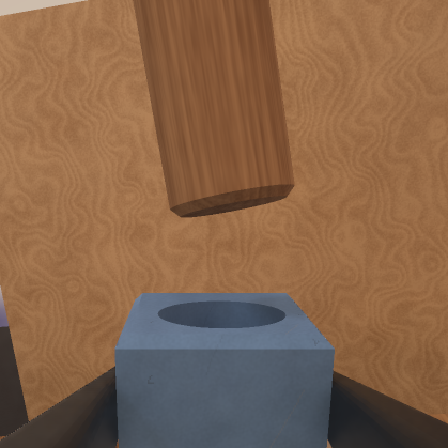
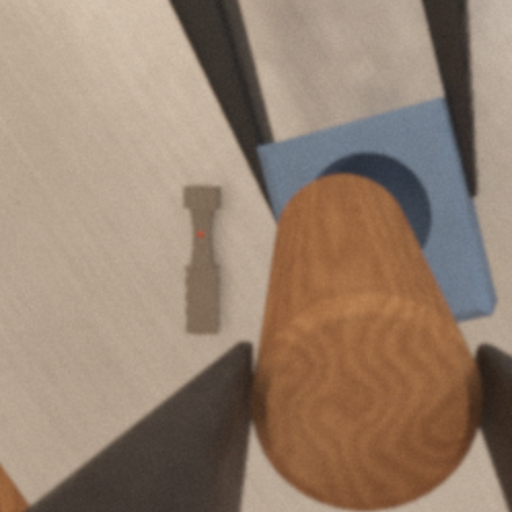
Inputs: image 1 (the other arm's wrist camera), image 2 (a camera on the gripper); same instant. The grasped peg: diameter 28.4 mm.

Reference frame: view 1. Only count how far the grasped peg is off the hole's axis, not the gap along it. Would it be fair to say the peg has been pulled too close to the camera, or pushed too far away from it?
pushed
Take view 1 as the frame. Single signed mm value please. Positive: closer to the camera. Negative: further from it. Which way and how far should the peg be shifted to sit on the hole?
2.5
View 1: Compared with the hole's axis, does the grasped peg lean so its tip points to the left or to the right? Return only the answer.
Right
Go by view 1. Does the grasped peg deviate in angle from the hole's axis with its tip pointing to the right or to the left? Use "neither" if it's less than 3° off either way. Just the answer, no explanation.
Right
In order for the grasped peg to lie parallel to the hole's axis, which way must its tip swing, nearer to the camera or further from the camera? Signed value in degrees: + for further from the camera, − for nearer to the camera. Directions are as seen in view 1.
7
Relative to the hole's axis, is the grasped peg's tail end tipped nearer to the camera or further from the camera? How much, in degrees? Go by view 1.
7° further
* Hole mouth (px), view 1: [221, 313]
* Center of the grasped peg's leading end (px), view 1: [233, 207]
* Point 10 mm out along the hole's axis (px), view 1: [222, 270]
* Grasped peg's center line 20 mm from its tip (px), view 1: [218, 114]
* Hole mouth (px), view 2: [367, 217]
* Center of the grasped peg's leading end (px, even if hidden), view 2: [341, 239]
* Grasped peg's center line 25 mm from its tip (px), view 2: [345, 263]
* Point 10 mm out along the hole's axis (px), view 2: [360, 221]
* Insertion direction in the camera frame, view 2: [0.19, -0.21, 0.96]
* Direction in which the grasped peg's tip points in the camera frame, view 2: [-0.01, -0.30, 0.96]
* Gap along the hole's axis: 24.0 mm
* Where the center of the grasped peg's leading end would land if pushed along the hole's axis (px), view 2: [360, 230]
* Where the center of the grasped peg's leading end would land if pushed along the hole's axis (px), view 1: [230, 311]
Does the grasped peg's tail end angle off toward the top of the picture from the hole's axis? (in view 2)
No
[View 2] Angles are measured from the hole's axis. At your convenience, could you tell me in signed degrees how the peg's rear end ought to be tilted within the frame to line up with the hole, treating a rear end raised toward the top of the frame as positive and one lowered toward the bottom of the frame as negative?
+5°
